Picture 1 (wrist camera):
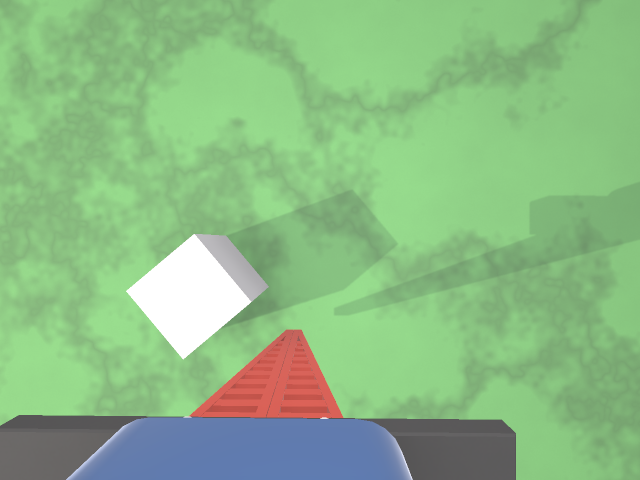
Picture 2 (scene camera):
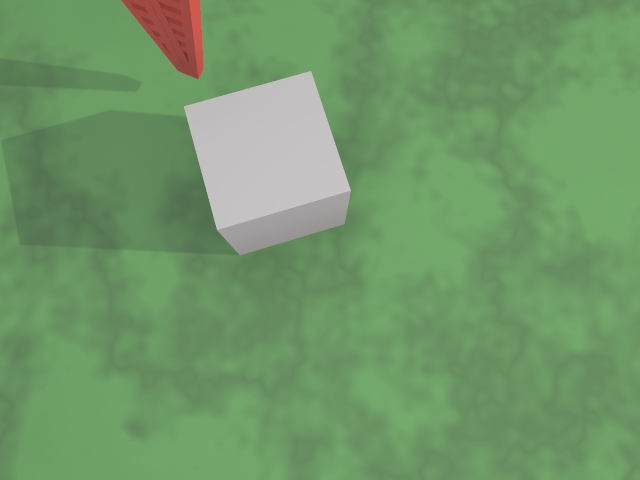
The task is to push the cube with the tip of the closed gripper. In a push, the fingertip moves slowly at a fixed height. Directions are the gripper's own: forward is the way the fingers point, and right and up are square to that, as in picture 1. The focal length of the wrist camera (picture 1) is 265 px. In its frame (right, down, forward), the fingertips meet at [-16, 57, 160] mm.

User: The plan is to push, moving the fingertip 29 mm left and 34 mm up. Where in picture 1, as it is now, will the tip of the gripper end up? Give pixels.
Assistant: [246, 276]

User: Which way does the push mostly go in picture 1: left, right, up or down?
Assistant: up

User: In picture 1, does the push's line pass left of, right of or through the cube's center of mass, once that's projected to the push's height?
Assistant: Right of it

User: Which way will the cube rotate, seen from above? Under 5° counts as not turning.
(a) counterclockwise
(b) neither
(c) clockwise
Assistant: a
